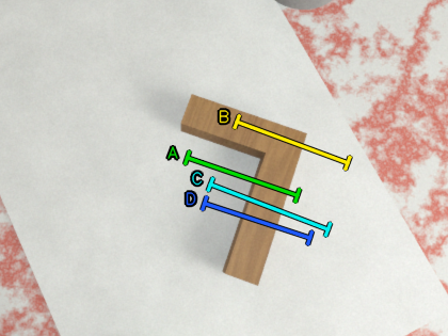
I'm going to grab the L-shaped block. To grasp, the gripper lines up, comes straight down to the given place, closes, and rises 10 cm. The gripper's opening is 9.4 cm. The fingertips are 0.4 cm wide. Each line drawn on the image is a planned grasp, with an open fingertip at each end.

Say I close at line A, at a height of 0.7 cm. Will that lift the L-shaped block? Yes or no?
Yes
